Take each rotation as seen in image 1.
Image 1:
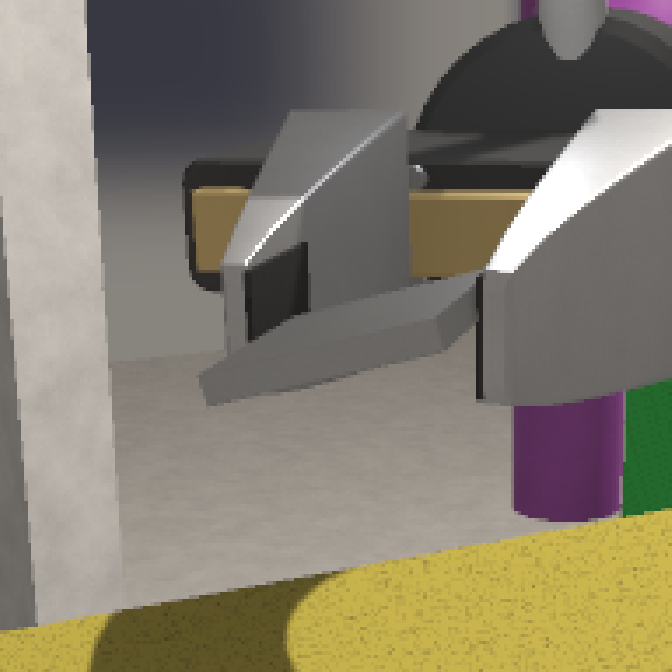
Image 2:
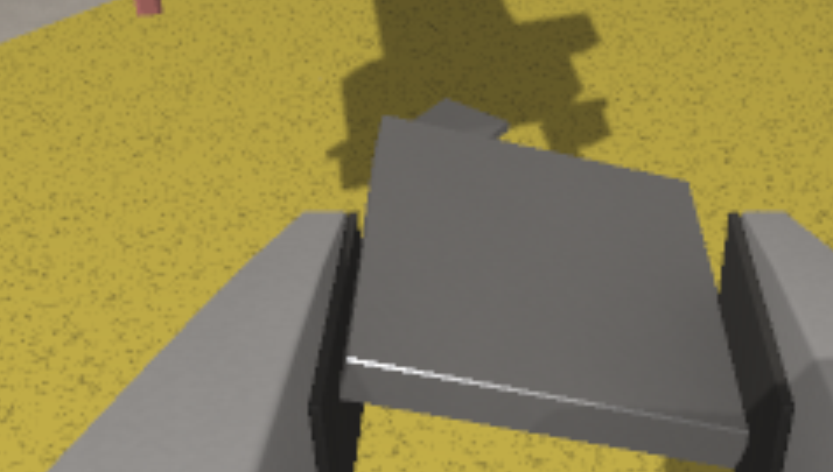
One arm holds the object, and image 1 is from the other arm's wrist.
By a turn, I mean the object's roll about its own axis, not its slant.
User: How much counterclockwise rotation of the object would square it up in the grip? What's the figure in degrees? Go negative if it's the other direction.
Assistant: -15

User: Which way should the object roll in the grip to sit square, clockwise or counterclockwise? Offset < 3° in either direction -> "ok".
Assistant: clockwise
